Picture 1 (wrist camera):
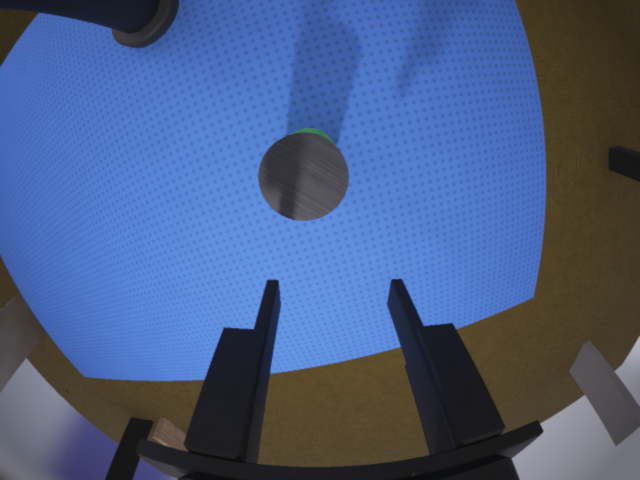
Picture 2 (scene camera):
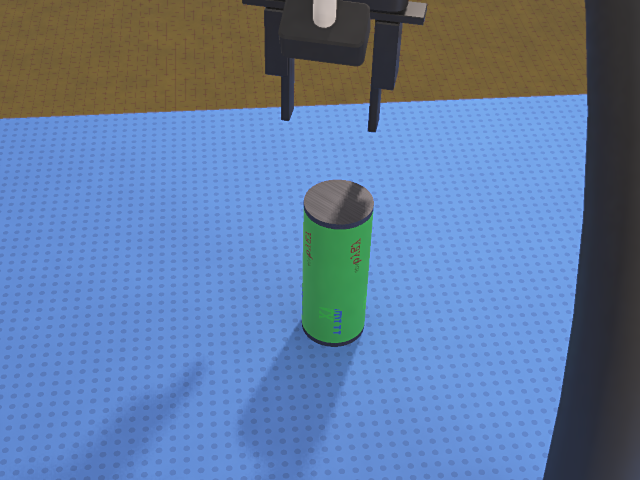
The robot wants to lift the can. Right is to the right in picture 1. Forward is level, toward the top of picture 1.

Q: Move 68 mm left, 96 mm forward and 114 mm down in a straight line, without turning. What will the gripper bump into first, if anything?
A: The can
